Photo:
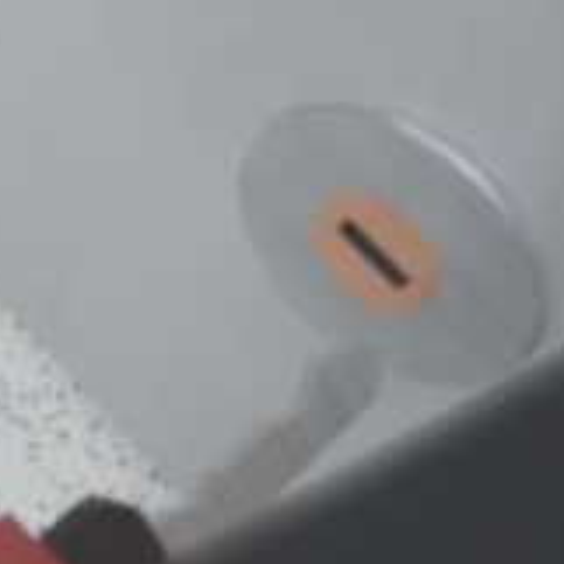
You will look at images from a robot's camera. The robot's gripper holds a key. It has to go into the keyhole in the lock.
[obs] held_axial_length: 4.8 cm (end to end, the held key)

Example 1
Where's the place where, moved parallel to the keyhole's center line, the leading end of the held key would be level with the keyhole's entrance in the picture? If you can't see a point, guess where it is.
[405, 323]
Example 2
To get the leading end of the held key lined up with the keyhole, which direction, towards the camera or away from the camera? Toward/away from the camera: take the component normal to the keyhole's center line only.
Towards
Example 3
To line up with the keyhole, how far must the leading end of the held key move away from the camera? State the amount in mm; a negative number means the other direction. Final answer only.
-4.3
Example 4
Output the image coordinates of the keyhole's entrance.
[374, 253]
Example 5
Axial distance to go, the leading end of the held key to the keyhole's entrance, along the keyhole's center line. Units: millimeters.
4.3 mm
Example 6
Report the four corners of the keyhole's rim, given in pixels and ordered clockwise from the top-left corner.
[335, 228], [349, 216], [414, 280], [398, 291]
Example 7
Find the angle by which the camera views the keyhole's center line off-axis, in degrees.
54.6°
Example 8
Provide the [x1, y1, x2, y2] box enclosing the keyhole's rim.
[335, 216, 414, 291]
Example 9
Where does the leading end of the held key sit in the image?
[372, 350]
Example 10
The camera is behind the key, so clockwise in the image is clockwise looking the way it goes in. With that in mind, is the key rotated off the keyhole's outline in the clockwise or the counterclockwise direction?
It's rotated off in the clockwise direction.
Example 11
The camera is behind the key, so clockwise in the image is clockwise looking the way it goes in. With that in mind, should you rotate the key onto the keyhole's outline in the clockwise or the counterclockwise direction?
Rotate it in the counterclockwise direction.
